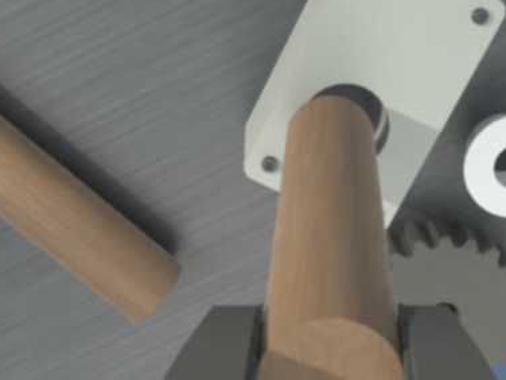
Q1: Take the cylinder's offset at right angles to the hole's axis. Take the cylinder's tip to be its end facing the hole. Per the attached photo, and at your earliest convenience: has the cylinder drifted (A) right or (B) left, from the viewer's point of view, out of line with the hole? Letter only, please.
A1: B
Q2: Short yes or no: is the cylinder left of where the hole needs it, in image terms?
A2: Yes
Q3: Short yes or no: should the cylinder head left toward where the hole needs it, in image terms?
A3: No
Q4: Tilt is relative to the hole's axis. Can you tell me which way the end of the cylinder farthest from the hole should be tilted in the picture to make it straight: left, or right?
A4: Right
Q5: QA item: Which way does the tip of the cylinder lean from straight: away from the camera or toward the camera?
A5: The tip leans 3.2° toward the camera.
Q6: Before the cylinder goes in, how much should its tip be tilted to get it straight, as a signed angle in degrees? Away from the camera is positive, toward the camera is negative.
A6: +3.2°
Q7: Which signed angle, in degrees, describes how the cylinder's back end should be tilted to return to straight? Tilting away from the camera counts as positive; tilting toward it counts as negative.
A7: -3.2°
